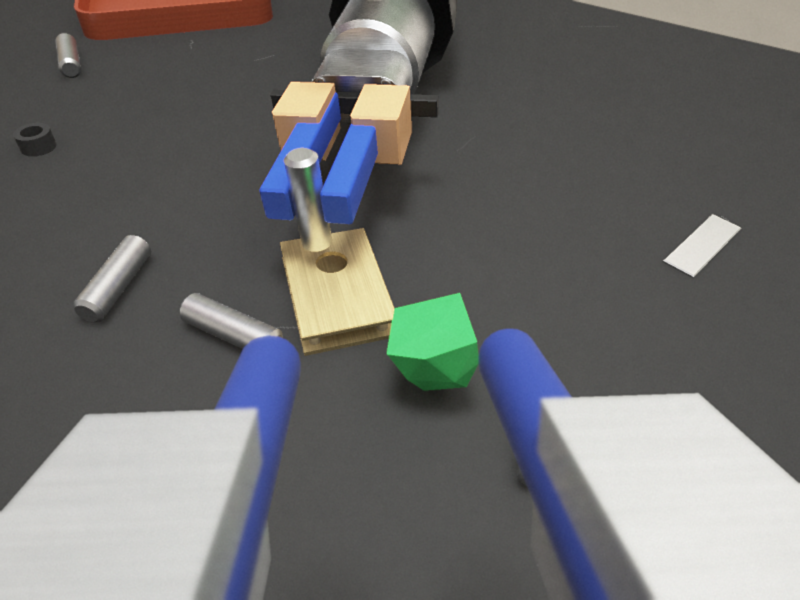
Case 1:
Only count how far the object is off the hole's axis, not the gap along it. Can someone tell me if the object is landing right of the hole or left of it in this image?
It's landing left of it.

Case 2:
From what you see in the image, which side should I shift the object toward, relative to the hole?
The right

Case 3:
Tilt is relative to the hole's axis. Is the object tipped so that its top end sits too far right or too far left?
left

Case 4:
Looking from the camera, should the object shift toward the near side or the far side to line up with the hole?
Near side

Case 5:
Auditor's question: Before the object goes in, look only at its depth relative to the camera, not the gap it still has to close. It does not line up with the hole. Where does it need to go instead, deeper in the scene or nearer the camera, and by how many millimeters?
Nearer the camera, 3.3 mm

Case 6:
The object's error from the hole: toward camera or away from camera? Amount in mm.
Away from camera, 3.3 mm.
